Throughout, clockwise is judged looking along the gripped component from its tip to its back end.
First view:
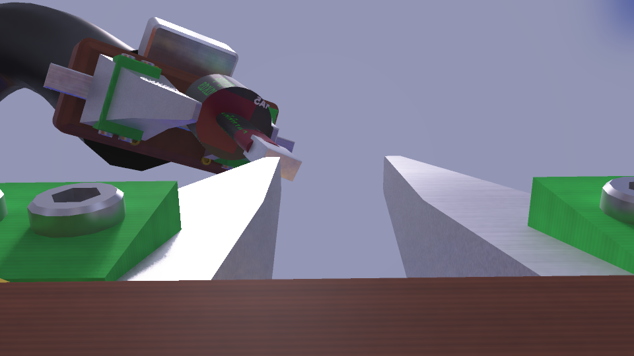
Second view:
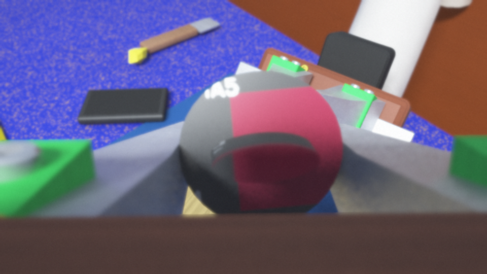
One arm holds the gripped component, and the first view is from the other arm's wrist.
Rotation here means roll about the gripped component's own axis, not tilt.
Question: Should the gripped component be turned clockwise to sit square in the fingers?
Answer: No
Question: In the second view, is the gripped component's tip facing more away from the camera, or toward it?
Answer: Away
